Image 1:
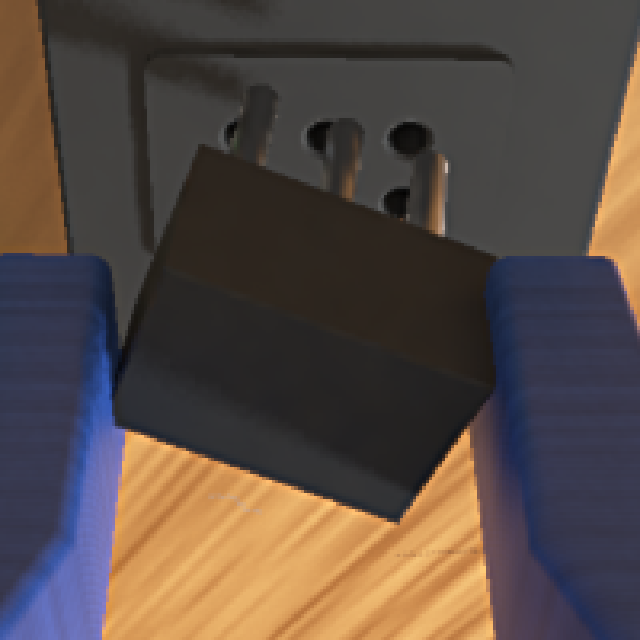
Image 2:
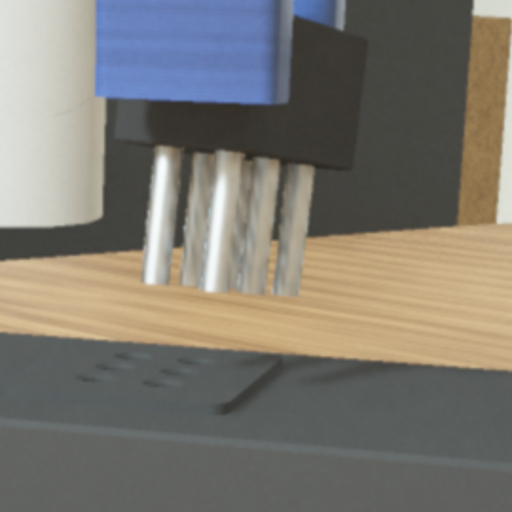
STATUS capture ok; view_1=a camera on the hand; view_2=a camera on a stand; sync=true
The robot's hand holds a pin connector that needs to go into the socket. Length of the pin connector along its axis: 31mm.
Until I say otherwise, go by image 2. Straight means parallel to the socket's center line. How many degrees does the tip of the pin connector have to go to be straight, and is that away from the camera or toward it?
6°, away from the camera

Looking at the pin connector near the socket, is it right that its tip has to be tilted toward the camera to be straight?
No

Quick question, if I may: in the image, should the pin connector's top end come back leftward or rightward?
It should come back 4° leftward.

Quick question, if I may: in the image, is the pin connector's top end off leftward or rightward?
It is off 4° rightward.

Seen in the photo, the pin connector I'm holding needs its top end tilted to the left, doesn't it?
Yes

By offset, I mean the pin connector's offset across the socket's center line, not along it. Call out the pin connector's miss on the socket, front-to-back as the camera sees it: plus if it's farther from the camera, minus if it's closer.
-1.9 mm

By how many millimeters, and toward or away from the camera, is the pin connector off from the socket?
1.9 mm toward the camera.

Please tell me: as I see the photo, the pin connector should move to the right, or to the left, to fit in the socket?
To the left

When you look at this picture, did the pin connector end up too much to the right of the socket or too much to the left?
right
